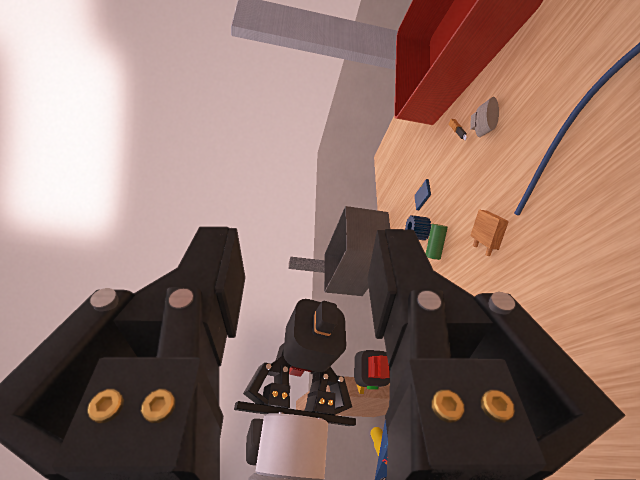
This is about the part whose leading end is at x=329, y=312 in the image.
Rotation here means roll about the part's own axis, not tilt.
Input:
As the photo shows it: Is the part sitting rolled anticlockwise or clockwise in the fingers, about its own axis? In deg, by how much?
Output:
2° clockwise
